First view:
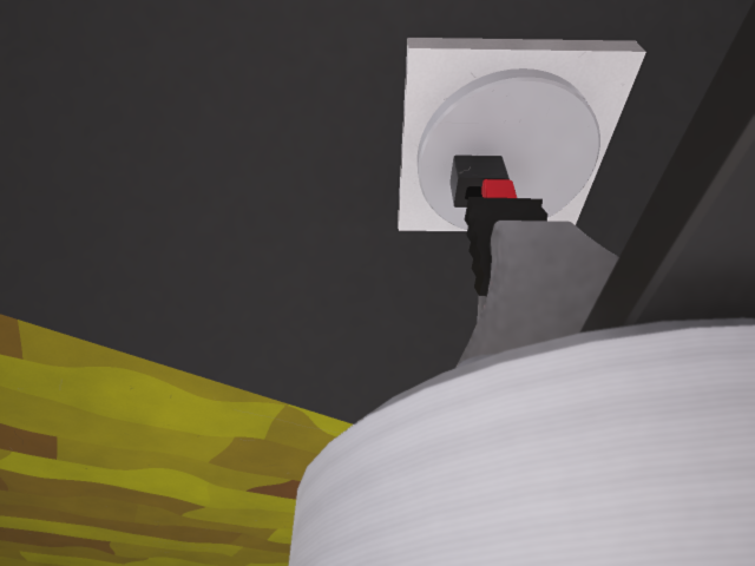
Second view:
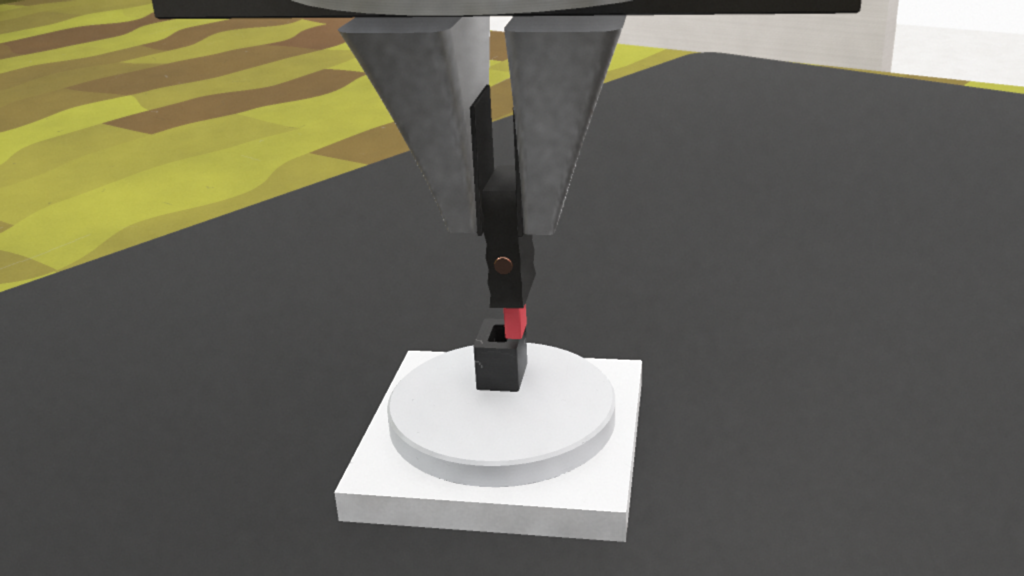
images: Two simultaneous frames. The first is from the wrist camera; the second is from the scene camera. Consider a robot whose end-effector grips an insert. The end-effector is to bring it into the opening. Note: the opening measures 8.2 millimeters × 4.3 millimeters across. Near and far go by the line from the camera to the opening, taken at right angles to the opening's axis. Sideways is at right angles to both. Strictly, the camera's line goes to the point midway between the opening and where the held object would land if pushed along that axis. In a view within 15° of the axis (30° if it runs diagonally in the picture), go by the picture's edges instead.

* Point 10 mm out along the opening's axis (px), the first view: [486, 217]
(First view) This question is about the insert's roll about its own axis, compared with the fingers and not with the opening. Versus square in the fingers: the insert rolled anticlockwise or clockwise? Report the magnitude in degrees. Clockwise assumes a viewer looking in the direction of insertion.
0°
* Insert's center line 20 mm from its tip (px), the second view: [510, 245]
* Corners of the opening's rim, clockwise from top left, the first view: [466, 186], [498, 186], [495, 200], [464, 199]
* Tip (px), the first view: [496, 185]
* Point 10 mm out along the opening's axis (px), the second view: [497, 292]
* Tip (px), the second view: [516, 331]
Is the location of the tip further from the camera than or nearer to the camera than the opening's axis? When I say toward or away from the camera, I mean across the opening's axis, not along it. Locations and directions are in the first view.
Nearer
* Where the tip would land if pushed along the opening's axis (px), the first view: [495, 180]
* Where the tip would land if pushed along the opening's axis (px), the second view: [516, 340]
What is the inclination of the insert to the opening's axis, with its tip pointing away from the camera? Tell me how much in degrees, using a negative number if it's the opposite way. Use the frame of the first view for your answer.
-1
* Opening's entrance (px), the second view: [500, 333]
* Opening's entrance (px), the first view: [481, 193]
